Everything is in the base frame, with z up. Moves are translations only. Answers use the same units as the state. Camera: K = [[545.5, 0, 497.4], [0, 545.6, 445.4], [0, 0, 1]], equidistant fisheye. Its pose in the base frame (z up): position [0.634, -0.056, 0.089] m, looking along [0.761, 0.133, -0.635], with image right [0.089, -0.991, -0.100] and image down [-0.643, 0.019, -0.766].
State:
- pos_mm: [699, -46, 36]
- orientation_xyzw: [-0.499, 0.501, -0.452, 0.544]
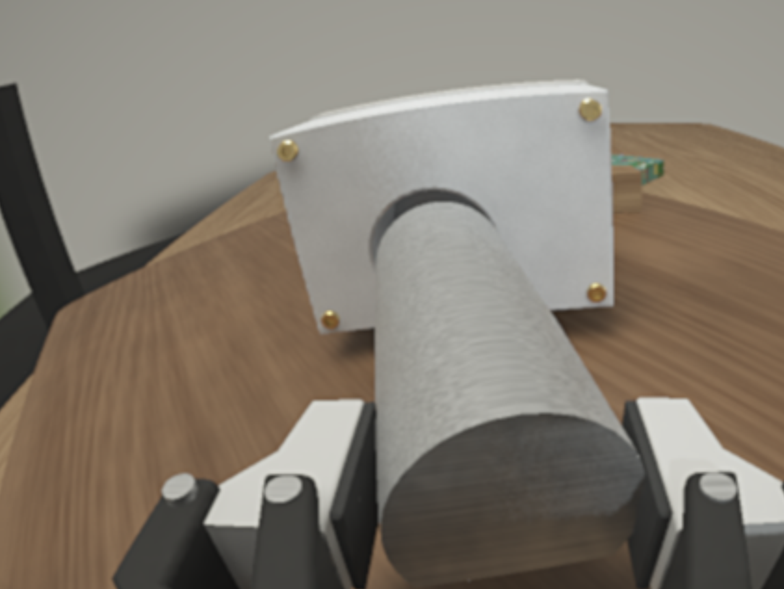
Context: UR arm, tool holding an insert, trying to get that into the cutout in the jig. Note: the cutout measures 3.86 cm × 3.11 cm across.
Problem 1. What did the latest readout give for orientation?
[-0.499, 0.501, -0.452, 0.544]
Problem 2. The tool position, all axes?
[699, -46, 36]
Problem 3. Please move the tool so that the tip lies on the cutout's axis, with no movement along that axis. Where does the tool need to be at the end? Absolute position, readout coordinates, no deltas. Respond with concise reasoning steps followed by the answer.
Now at [699, -46, 36]
Move by [0, 4, -2]
x: 699 + 0 = 699
y: -46 + 4 = -42
z: 36 - 2 = 34
So: [699, -42, 34]
